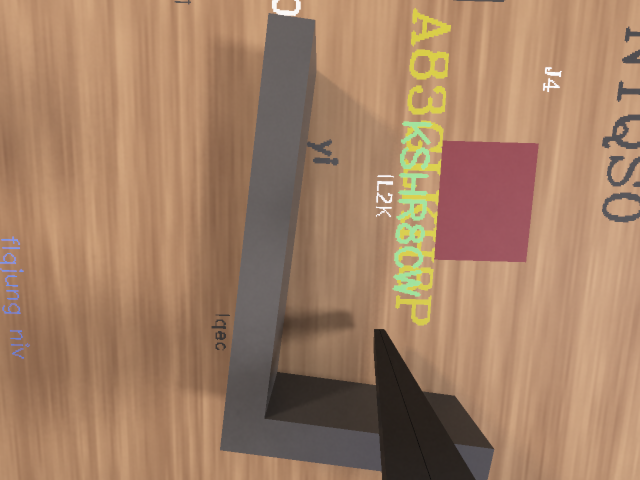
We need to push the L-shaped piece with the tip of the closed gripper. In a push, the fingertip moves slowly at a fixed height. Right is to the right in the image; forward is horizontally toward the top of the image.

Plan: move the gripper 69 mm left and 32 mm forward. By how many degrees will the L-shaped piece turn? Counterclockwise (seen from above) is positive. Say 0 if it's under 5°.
0

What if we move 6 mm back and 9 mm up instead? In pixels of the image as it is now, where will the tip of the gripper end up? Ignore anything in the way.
[382, 359]
